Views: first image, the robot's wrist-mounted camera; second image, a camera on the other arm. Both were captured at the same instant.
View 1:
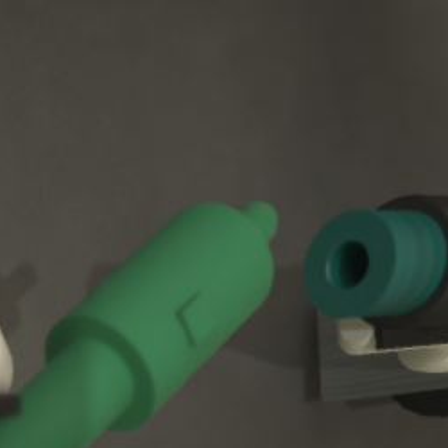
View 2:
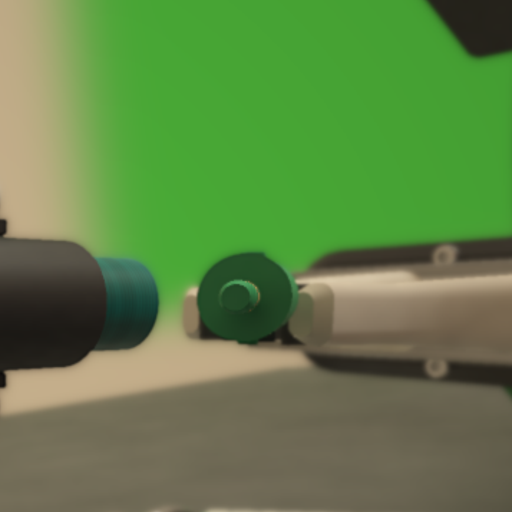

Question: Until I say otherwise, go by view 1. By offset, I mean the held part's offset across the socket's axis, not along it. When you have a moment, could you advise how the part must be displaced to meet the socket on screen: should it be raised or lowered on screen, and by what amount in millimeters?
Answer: Lowered, 4 mm
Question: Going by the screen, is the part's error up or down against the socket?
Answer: The error is up on the screen.
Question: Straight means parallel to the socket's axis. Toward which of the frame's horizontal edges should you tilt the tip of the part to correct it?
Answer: Toward the bottom edge
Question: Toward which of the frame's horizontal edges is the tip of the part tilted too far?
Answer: Toward the top edge
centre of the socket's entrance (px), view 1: (347, 265)
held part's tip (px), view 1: (262, 218)
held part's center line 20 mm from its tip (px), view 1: (135, 340)
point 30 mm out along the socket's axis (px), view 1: (129, 270)
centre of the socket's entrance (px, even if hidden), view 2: (122, 304)
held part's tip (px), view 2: (235, 297)
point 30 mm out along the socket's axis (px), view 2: (287, 304)
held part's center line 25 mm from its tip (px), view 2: (256, 296)
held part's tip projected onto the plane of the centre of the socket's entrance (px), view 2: (152, 296)
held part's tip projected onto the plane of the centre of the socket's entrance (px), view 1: (353, 219)
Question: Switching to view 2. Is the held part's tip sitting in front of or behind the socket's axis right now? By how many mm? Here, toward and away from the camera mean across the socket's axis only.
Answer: 4 mm in front
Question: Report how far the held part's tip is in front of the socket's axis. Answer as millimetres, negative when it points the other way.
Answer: 4
